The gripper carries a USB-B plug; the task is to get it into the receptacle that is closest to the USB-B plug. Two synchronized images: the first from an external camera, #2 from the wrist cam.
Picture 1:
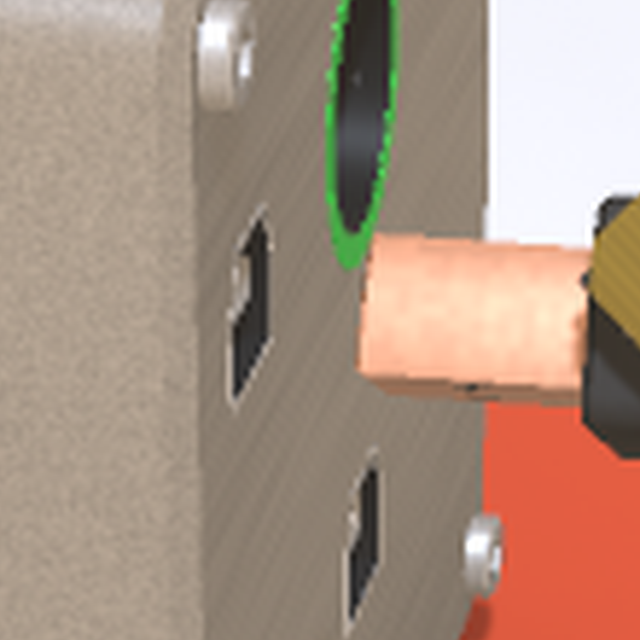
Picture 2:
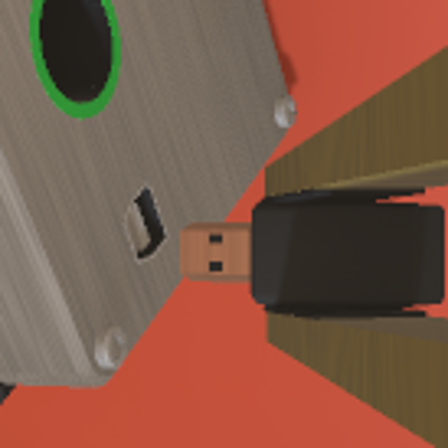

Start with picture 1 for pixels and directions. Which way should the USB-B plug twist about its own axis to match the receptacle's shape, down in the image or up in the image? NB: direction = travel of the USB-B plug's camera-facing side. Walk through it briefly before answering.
Across its tip, its midline runs from (369, 384) to (381, 242)
Matched to the receptacle, that would run from (378, 378) to (372, 248)
So it's rolled about 34° up in the image
Answer: down

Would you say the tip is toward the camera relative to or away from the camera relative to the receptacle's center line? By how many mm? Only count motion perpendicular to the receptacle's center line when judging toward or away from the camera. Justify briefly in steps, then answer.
Picture 1: tip at (375, 313), receptacle at (251, 301)
Picture 2: tip at (193, 251), receptacle at (144, 225)
Let g be the gap along the axis, d the offset away from picture 1's camera, and s the offset downward in picture 1
s ≈ 0.0 mm
In picture 1 it looks 6.4 mm out along the axis: 0.98 g + 0.21 d = 6.4
In picture 2 it looks 3.7 mm across the axis (down is positive): -0.99 d - 0.11 s = 3.7
Solving: g = 7.3 mm, d = -3.7 mm
Answer: toward, 3.7 mm

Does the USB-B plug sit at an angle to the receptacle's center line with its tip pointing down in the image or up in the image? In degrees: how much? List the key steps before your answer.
Tip at (375, 313)
10 mm back along its center line: (567, 326)
If it were straight, that would be at (567, 332)
The difference has a component of 6.3 px up in the image
At about 19.72 px/mm, that's 6.3 / 19.72 = 0.3 mm
Its tail end leans asin(0.3 / 10) = 2° that way, so its tip points down in the image
Answer: down, 2 deg

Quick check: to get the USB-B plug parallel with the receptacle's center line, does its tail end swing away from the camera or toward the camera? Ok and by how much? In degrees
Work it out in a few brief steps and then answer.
If it were straight, the USB-B plug would be seen about 79° from end-on
It's seen about 78° from end-on
Its tail end leans 79 - 78 = 1° toward the camera, so its tip points away from the camera
Answer: away, 1 deg

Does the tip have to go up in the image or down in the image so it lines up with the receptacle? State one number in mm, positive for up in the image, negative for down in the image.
0.0

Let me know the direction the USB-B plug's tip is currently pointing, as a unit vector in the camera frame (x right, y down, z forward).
[-0.99, -0.08, 0.12]

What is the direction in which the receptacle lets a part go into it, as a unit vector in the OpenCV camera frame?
[-0.99, -0.11, 0.10]

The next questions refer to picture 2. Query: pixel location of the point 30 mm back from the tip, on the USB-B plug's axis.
(398, 254)

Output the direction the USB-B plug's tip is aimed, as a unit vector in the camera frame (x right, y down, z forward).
[-0.89, 0.00, 0.45]

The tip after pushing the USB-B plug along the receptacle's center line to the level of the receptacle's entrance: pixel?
(147, 252)

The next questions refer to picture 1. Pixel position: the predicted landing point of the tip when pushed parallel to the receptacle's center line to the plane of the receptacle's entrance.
(236, 299)
